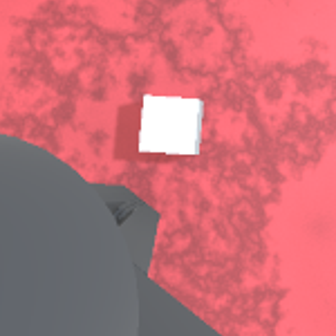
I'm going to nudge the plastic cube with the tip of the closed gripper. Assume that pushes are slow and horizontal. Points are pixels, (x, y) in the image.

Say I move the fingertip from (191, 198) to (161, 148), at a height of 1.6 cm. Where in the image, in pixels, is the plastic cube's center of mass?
(172, 125)

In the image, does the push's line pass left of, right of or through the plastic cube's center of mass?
Left of it

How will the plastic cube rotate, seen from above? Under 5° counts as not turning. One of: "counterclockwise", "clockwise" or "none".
clockwise
